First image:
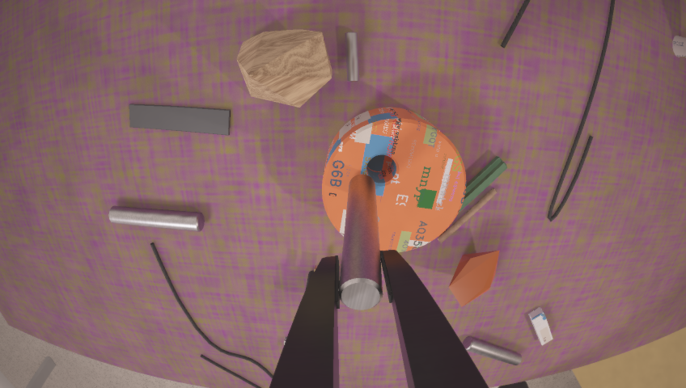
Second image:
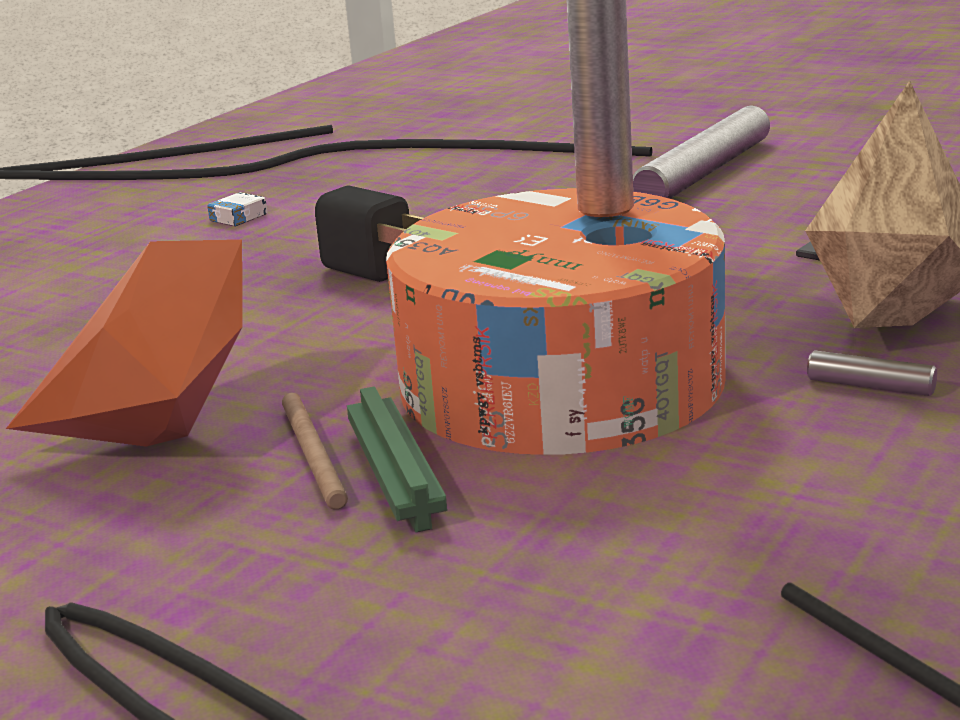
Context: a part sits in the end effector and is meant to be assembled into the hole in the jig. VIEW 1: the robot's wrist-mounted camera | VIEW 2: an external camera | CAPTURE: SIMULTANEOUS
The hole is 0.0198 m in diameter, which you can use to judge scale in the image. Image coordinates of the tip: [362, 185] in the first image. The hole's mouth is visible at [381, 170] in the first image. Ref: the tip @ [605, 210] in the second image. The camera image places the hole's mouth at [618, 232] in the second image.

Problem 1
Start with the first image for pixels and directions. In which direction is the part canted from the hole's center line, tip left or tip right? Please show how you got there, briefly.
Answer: Tip at [362, 185]
50 mm back along its center line: [361, 225]
If it were straight, that would be at [366, 223]
The difference has a component of 5.1 px left
At about 1.93 px/mm, that's 5.1 / 1.93 = 2.6 mm
Its back end leans asin(2.6 / 50) = 3° that way, so its tip points right
Final answer: right
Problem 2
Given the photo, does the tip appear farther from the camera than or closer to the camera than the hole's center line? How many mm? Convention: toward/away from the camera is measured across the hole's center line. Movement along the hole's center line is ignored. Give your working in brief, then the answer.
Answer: The first image: tip at [362, 185], hole at [381, 170]
The second image: tip at [605, 210], hole at [618, 232]
Let g be the gap along the axis, d the offset away from the first image's camera, and s the offset to the right in the first image
s ≈ -14.6 mm
In the first image it looks 6.2 mm out along the axis: 0.36 g + 0.93 d + 0.09 s = 6.2
In the second image it looks 6.8 mm out along the axis: 0.94 g + 0.08 d - 0.32 s = 6.8
Solving: g = 1.6 mm, d = 7.4 mm
Final answer: 7.4 mm farther
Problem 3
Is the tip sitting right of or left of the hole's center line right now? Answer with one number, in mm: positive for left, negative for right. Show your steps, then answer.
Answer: Tip at [362, 185], hole at [381, 170]
Gap along the axis ≈ 1.7 mm
Pushed straight in, it lands at [361, 184]
Its miss has a component of 22.3 px left
Scale that way ≈ 1.53 px/mm
Offset = 22.3 / 1.53 = 14.6 mm
Final answer: 14.6
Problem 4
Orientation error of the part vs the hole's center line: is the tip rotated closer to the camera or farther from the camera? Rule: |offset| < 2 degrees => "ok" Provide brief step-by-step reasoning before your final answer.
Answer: Tip at [362, 185]
50 mm back along its center line: [361, 225]
If it were straight, that would be at [366, 223]
The difference has a component of 1.6 px farther from the camera
At about 1.68 px/mm, that's 1.6 / 1.68 = 1.0 mm
Its back end leans asin(1.0 / 50) = 1° that way, so its tip points closer to the camera
Final answer: ok
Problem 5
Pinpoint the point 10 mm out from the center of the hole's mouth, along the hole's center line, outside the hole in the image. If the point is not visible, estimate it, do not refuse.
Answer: [383, 175]
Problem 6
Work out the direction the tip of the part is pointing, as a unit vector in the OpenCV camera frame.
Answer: [0.04, -0.44, 0.90]
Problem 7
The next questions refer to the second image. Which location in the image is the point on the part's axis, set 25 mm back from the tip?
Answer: [602, 130]
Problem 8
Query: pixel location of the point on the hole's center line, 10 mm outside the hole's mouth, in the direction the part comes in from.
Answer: [617, 200]
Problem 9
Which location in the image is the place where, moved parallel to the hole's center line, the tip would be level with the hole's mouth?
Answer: [606, 215]
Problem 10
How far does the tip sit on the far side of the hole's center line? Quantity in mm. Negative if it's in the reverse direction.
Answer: 16.0
